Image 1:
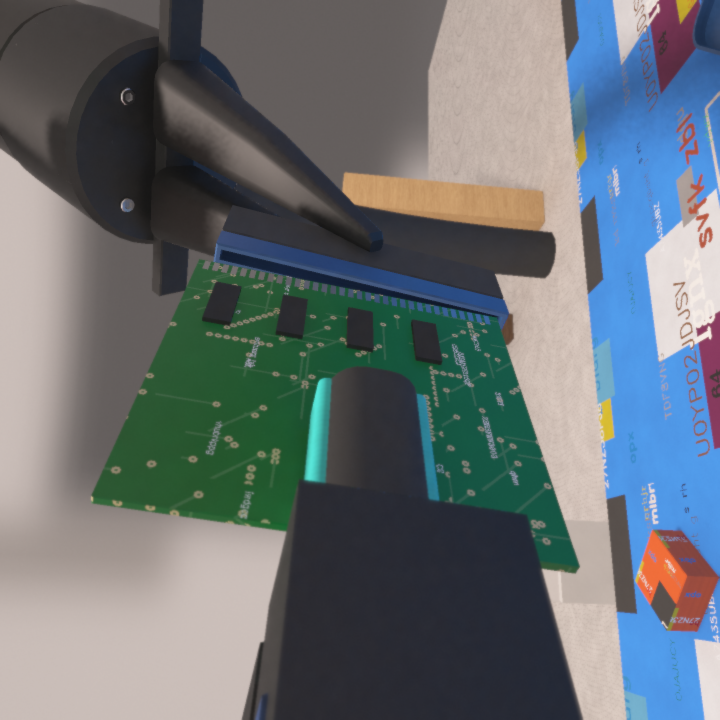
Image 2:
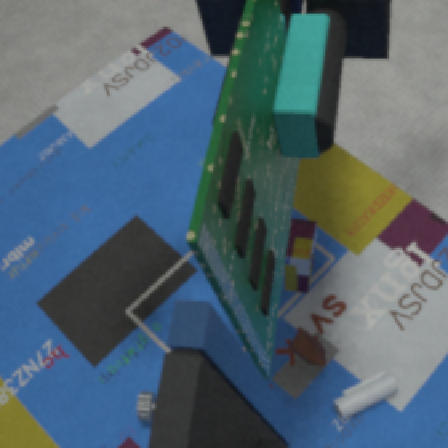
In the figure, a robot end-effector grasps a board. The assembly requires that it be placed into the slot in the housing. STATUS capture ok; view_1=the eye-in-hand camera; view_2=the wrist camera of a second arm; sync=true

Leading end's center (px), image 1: [351, 291]
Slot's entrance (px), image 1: [365, 289]
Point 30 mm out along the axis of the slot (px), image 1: [366, 362]
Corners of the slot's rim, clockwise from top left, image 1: [222, 249], [501, 317], [497, 325], [220, 259]
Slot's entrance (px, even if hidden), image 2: [250, 375]
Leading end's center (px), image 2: [237, 328]
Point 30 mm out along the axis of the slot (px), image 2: [271, 236]
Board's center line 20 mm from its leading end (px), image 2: [252, 236]
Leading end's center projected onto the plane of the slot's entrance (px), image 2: [231, 368]
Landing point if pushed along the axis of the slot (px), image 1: [352, 275]
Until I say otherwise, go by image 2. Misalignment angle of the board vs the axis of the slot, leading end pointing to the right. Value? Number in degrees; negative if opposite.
0
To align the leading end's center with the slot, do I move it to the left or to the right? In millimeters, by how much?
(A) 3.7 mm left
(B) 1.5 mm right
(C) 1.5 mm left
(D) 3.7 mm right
D
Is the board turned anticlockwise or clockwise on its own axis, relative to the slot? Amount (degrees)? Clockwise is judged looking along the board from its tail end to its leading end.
3 degrees anticlockwise
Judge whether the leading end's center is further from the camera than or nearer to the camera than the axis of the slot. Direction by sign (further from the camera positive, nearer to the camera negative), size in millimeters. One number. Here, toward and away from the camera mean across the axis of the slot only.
-3.1
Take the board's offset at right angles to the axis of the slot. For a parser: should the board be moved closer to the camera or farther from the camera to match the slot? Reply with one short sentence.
It should be moved farther from the camera.
